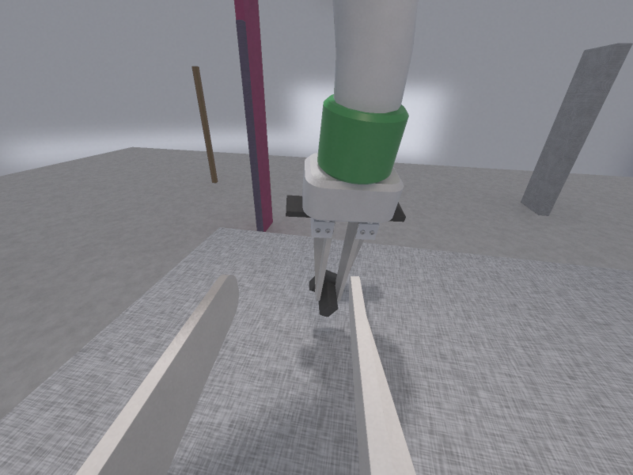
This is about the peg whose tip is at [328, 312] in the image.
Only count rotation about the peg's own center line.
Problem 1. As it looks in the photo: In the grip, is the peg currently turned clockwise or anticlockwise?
clockwise

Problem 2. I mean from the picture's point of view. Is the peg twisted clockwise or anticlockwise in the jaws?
clockwise

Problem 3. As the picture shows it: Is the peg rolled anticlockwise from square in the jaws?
no
